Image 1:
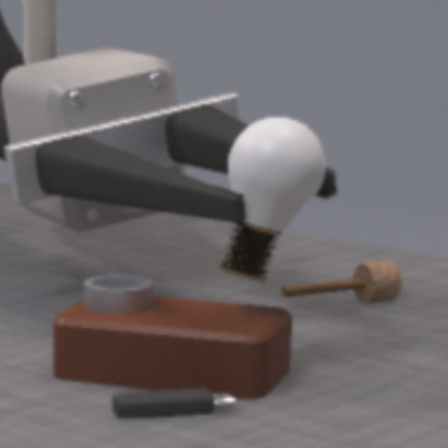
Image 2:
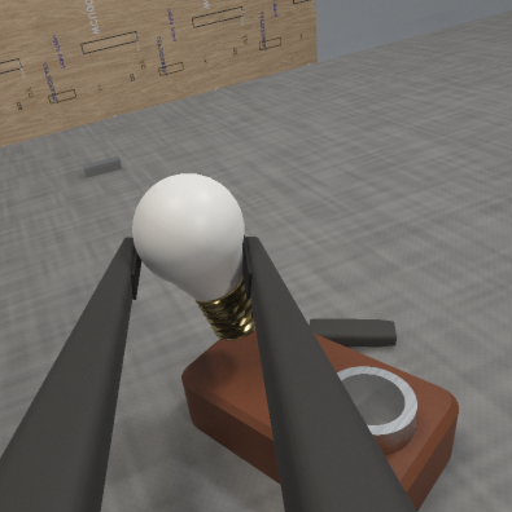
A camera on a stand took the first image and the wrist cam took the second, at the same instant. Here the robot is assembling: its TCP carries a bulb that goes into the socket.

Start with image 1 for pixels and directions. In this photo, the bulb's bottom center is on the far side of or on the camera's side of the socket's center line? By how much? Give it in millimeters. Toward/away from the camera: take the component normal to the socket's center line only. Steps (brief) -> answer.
Image 1: bottom at (242, 274), socket at (118, 282)
Image 2: bottom at (239, 322), socket at (368, 398)
Let g be the gap along the axis, d the offset away from image 1's camera, and s the offset to the right in image 1
s ≈ 41.2 mm
In image 1 it looks 2.7 mm out along the axis: 0.97 g + 0.23 d - 0.01 s = 2.7
In image 2 it looks 18.5 mm out along the axis: 0.68 g - 0.72 d + 0.13 s = 18.5
Solving: g = 6.2 mm, d = -12.4 mm
So: 12.4 mm to the camera's side

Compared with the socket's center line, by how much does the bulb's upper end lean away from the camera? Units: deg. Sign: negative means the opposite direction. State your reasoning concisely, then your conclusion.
If it were straight, the bulb would be seen about 77° from end-on
It's seen about 85° from end-on
Its upper end leans 85 - 77 = 8° away from the camera, so its bottom points towards the camera
So: 8

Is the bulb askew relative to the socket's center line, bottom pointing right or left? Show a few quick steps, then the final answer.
Bottom at (242, 274)
50 mm back along its center line: (289, 124)
If it were straight, that would be at (248, 120)
The difference has a component of 41.9 px right
At about 3.16 px/mm, that's 41.9 / 3.16 = 13.3 mm
Its upper end leans asin(13.3 / 50) = 15° that way, so its bottom points left
So: left
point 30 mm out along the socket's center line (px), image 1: (119, 194)
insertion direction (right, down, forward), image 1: [0.01, 0.94, 0.35]
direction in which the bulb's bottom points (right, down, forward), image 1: [-0.27, 0.93, 0.25]
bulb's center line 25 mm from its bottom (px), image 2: (205, 260)
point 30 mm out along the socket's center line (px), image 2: (371, 308)
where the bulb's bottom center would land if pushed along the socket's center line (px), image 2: (241, 337)
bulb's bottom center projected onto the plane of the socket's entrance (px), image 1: (242, 293)

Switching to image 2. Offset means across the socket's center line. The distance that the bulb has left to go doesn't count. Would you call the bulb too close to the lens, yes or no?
No

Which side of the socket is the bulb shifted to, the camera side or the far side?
The far side, 25.8 mm.
